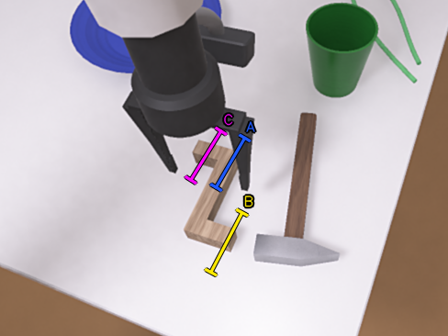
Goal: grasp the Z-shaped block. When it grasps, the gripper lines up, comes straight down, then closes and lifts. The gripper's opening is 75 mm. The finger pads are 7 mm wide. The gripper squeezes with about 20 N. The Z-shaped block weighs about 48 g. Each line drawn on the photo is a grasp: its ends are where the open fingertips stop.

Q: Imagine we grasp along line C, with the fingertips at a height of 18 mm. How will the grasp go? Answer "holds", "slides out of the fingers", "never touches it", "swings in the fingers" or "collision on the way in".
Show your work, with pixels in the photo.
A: Open fingertips: (190, 179) and (220, 131)
Way in: clear.
The fingers overlap it by 6 mm from their tips.
Width at the pads: 19 mm
Once gripped, the pads press on it about 5° from head-on.
Weight: about 48 g
Center of mass: (214, 193), 55 mm horizontally from the middle of where it's gripped
The pads can hold that.
Answer: holds
